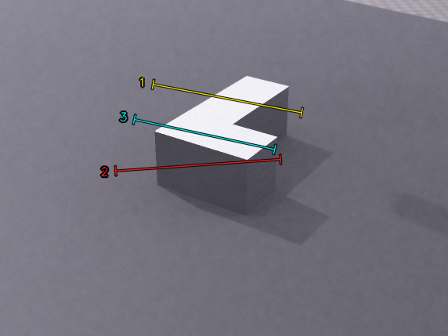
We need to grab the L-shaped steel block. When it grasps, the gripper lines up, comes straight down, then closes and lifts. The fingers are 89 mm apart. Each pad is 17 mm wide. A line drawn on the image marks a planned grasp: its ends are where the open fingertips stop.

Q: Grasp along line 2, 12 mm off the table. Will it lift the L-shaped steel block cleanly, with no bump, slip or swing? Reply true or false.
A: true
